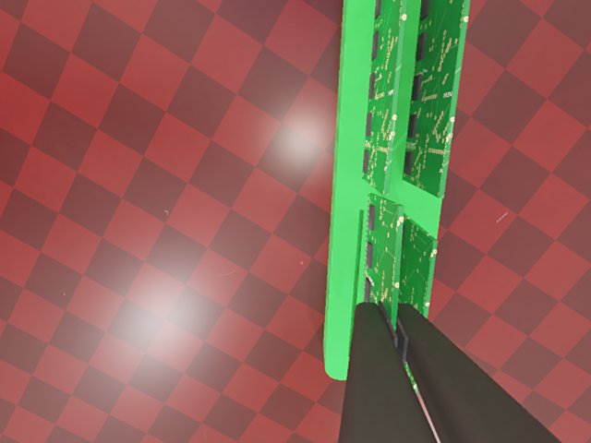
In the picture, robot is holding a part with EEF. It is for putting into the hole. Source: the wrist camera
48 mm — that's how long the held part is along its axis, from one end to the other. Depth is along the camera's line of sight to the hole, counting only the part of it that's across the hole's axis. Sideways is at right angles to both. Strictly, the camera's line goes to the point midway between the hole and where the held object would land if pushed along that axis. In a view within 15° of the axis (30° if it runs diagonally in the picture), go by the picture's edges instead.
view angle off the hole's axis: 25°
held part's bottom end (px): [365, 279]
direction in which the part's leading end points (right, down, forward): [0.03, -0.15, 0.99]

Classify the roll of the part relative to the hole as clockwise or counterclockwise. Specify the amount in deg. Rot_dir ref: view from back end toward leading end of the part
counterclockwise, 1°
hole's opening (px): [355, 287]
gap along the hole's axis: 13.1 mm
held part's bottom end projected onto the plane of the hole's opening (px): [360, 268]

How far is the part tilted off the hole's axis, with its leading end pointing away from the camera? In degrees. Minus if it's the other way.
5

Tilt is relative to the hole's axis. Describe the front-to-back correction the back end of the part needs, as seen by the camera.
Leaning away from the camera

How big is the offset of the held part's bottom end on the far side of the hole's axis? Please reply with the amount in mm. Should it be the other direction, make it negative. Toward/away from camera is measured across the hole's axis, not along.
-8.0
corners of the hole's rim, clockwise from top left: [359, 212], [364, 212], [352, 355], [348, 355]
